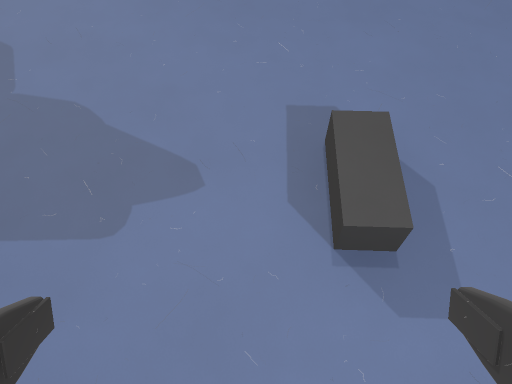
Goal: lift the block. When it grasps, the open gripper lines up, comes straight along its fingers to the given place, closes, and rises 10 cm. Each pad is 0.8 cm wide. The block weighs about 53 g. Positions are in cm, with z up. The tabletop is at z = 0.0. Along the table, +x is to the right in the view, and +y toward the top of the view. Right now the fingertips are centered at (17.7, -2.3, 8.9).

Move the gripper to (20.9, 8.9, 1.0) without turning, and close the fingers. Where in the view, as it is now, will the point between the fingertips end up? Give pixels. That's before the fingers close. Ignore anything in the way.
(310, 151)

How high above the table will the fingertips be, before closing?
1.0 cm

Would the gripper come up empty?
No.
